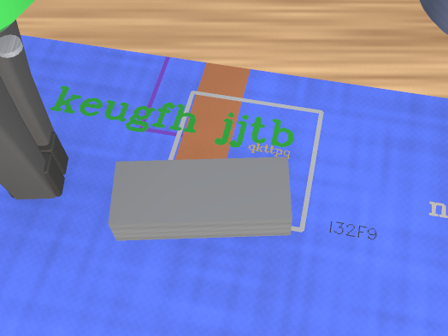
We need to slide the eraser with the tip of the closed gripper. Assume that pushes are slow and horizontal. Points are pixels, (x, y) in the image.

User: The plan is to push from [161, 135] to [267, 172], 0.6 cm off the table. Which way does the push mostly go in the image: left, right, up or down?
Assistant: right

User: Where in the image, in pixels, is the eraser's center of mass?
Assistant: [203, 198]

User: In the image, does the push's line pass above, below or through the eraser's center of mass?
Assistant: Above it

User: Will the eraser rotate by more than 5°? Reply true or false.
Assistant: true
